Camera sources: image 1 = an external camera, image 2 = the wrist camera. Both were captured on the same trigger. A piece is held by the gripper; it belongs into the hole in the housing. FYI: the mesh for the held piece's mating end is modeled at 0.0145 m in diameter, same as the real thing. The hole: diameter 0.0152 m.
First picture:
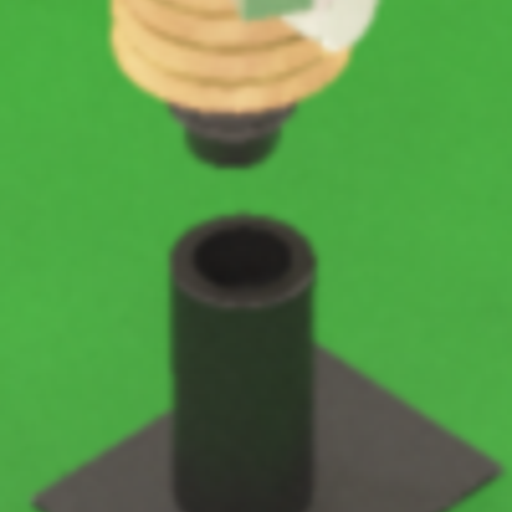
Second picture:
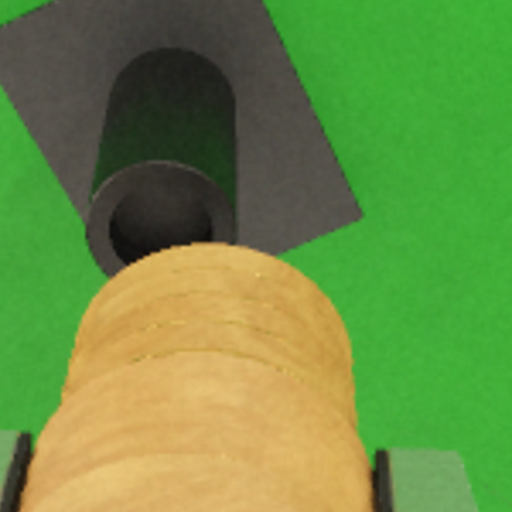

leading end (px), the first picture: (232, 140)
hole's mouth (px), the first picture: (242, 258)
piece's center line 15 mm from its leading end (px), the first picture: (232, 61)
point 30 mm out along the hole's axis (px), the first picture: (242, 97)
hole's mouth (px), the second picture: (161, 232)
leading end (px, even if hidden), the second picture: (219, 292)
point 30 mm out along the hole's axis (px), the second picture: (151, 339)
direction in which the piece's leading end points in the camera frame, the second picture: [0.02, -0.58, 0.82]
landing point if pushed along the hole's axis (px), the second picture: (220, 240)
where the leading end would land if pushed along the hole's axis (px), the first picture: (232, 222)
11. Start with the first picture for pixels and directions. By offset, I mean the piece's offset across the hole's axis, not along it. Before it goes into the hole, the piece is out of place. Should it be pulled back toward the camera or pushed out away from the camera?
Pulled back
